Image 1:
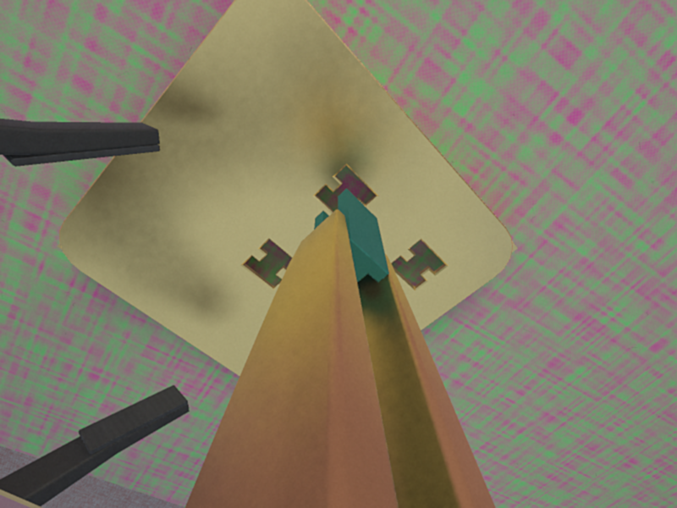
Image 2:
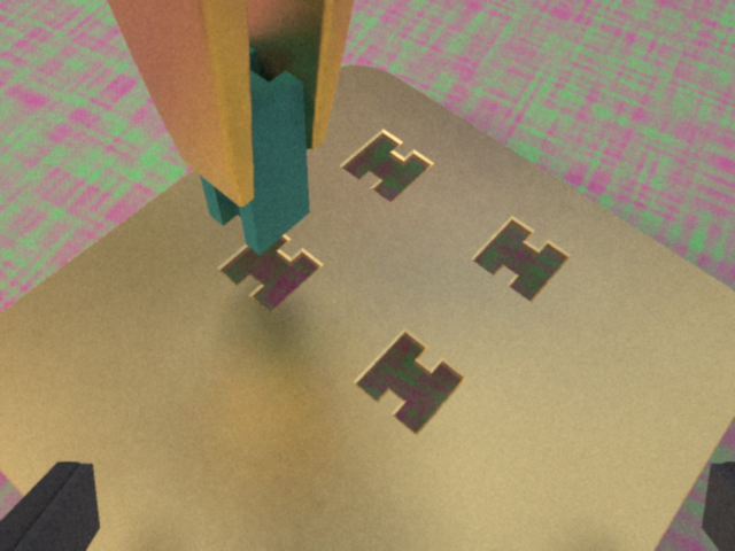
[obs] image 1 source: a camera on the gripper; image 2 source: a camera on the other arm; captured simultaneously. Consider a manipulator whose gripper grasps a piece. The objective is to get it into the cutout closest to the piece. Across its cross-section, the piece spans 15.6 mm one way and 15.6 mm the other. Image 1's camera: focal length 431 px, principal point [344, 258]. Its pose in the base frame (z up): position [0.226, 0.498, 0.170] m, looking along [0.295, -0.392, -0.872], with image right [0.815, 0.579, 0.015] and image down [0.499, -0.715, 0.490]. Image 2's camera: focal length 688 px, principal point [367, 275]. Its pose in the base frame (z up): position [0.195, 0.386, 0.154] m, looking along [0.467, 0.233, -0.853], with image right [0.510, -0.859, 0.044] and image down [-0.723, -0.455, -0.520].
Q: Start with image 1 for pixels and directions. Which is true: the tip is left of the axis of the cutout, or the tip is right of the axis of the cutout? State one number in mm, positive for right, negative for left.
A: -0.3
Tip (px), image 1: [346, 217]
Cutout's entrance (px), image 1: [345, 196]
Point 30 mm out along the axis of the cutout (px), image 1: [347, 228]
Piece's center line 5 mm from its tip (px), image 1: [346, 223]
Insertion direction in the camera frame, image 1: [-0.02, -0.49, 0.87]
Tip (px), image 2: [260, 215]
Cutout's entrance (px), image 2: [270, 266]
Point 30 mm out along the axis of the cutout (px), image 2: [259, 192]
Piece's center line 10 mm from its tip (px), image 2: [256, 186]
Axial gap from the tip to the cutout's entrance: 22.2 mm
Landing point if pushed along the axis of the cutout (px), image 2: [268, 267]
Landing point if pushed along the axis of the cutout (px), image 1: [345, 195]
